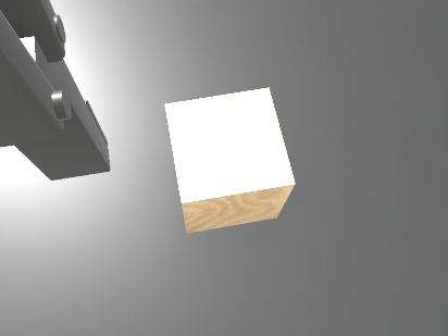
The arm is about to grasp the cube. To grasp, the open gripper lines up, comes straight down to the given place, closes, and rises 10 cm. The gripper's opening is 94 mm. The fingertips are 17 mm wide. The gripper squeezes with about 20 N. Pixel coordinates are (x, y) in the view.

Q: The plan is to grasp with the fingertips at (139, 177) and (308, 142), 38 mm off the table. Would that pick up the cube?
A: Yes.
